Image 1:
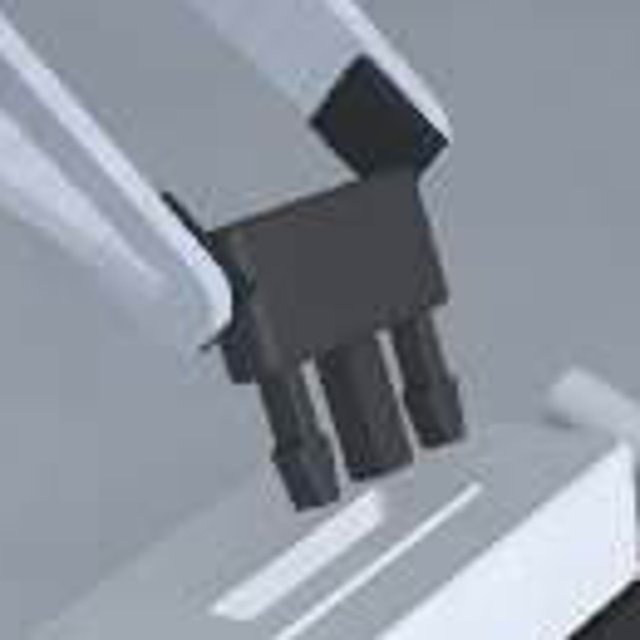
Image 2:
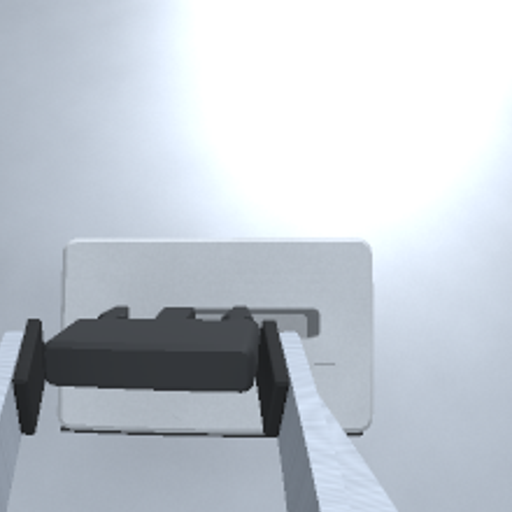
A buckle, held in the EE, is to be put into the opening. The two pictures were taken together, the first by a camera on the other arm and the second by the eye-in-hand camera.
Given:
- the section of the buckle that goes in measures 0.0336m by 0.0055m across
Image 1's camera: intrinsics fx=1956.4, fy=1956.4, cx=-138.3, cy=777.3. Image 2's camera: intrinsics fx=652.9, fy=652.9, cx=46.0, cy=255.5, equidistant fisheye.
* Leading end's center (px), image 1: (383, 473)
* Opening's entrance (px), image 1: (313, 552)
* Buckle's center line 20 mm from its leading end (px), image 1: (339, 325)
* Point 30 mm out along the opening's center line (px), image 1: (278, 332)
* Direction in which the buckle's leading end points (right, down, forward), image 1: [0.33, 0.92, 0.18]
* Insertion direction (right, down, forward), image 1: [0.26, 0.82, 0.50]
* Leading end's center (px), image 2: (180, 318)
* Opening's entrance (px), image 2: (244, 323)
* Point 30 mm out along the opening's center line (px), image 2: (256, 312)
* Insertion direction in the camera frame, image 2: [0.22, 0.17, 0.96]
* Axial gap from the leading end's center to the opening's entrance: 4.2 mm
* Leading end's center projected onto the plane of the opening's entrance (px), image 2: (180, 319)
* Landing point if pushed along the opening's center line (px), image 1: (387, 502)
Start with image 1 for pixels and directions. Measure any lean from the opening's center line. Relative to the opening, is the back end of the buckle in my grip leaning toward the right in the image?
No
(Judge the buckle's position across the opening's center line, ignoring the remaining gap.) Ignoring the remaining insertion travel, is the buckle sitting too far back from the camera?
Yes.
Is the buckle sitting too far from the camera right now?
Yes
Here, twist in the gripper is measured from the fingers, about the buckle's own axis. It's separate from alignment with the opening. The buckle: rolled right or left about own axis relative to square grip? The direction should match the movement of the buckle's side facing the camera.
Right
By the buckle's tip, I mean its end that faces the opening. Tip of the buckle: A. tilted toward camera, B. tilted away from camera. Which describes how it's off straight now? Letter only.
A
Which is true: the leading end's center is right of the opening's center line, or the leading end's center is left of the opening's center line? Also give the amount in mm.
10.1 mm right
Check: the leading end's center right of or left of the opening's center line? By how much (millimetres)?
10.1 mm right
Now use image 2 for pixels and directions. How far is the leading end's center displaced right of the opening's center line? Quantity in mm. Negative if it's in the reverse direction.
-14.6
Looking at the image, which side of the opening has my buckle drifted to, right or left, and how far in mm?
Left, 14.6 mm
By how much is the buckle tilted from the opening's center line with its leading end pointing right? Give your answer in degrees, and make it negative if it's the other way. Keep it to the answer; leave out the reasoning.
9
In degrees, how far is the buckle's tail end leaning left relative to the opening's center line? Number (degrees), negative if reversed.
9
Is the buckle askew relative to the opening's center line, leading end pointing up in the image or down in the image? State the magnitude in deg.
17° up
